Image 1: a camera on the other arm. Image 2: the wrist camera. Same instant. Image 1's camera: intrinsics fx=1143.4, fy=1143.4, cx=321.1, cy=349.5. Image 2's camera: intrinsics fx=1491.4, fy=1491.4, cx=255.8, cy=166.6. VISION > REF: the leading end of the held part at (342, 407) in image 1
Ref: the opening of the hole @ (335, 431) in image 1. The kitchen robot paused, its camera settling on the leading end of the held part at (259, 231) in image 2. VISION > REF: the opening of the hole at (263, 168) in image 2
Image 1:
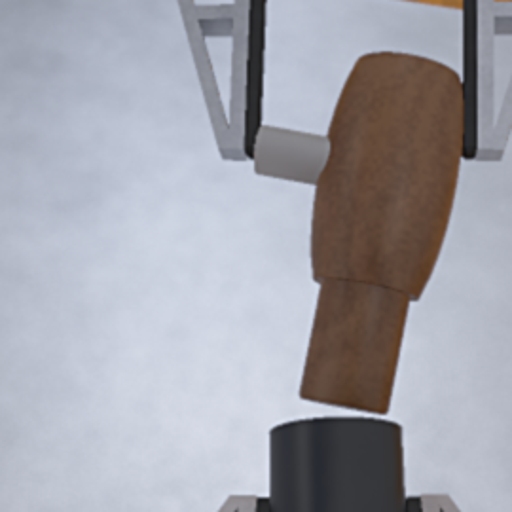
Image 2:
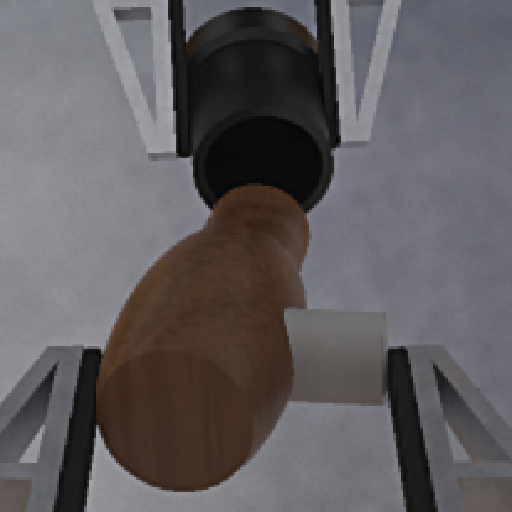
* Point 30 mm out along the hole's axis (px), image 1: (328, 202)
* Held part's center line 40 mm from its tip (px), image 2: (185, 398)
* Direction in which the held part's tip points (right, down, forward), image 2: [0.17, -0.33, 0.93]
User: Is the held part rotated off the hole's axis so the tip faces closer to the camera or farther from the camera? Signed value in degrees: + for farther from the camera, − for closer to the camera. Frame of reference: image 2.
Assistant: +12.6
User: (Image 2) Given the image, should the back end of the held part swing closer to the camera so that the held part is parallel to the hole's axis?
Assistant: No
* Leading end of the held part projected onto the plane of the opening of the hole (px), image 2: (257, 210)
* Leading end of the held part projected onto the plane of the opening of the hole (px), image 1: (343, 440)
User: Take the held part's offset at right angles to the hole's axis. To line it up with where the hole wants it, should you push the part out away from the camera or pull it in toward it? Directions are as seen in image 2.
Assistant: Pull in
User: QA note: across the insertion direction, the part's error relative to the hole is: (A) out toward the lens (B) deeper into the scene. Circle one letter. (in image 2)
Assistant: B
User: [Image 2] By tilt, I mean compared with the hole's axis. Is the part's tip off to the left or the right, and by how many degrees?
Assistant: The right, 12.0°
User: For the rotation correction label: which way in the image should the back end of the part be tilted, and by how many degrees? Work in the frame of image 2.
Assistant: Right, 12.0°
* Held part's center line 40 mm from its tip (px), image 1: (402, 103)
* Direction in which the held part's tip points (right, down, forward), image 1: [-0.19, 0.98, -0.07]
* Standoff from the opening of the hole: 4 mm
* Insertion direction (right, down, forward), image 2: [-0.07, -0.51, 0.86]
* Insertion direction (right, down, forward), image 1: [0.03, 0.96, -0.28]
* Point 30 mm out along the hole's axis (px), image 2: (285, 326)
